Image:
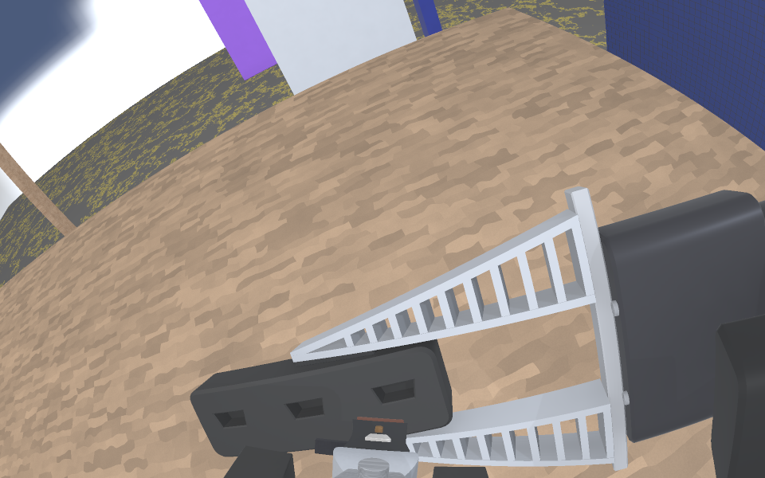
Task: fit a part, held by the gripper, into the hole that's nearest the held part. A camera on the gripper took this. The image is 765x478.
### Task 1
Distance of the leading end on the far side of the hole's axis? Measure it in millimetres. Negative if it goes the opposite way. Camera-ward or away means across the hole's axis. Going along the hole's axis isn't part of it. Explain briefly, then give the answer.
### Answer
Leading end at (380, 426), hole at (395, 393)
Gap along the axis ≈ 29.3 mm
Pushed straight in, it lands at (391, 382)
Its miss has a component of 9.2 px nearer to the camera
Scale that way ≈ 2.39 px/mm
Offset = 9.2 / 2.39 = 3.8 mm
Answer: -3.8
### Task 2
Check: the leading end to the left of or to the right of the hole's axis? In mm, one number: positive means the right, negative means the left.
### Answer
-2.3
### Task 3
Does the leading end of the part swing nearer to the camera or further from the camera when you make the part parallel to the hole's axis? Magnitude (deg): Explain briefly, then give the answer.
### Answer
If it were straight, the part would be seen about 34° from end-on
It's seen about 21° from end-on
Its tail end leans 34 - 21 = 13° nearer to the camera, so its leading end points further from the camera
Answer: 13° nearer
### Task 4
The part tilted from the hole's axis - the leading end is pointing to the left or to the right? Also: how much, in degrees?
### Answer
3° left
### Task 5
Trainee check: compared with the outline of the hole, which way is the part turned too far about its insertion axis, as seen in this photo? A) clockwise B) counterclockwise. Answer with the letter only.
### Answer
A
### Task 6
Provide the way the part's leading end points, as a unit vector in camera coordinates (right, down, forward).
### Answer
[0.03, 0.10, 0.99]
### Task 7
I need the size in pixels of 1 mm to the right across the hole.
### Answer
2.8
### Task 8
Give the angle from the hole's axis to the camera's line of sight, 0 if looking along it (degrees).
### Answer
29
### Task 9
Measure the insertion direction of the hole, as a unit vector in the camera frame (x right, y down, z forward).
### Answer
[0.13, -0.12, 0.98]
